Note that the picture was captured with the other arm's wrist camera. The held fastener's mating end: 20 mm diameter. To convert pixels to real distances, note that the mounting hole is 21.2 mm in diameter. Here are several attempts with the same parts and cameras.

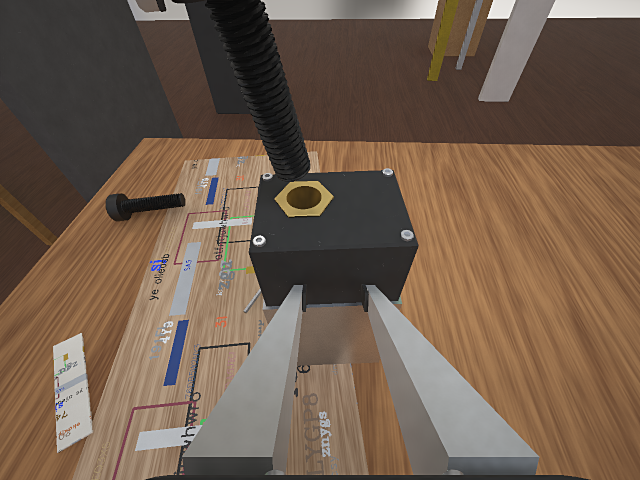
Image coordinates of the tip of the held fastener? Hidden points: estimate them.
(293, 169)

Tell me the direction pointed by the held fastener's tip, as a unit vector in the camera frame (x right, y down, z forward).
[0.20, 0.58, 0.79]

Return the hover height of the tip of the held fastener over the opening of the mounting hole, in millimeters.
21

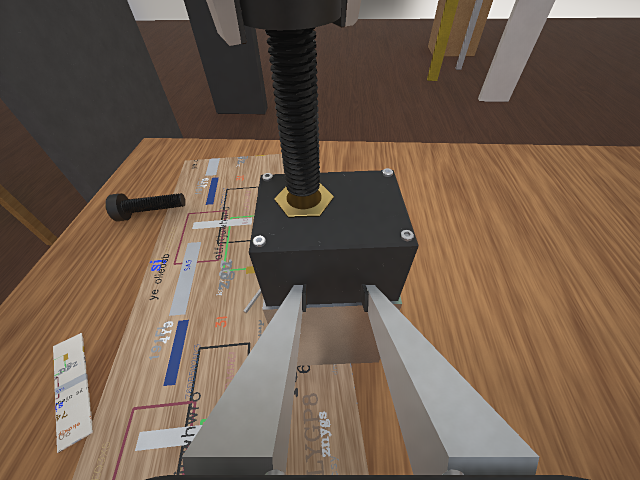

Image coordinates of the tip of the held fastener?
(303, 186)

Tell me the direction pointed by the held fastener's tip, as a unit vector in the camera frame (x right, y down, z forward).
[0.02, 0.65, 0.76]

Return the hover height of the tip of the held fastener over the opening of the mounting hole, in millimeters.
8
